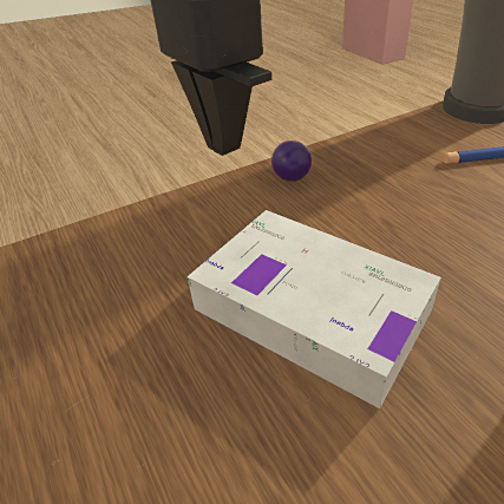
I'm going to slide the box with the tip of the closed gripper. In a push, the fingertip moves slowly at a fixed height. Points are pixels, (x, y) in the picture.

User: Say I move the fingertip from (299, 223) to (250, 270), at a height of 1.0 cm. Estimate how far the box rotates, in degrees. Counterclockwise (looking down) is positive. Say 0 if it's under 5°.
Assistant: 30
